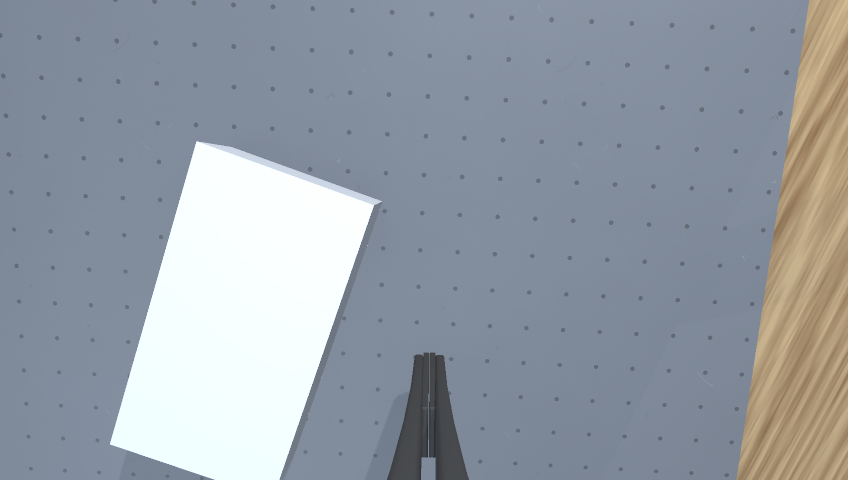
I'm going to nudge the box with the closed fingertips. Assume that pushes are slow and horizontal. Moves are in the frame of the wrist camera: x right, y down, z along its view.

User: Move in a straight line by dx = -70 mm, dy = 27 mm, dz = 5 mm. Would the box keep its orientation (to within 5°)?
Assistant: No.
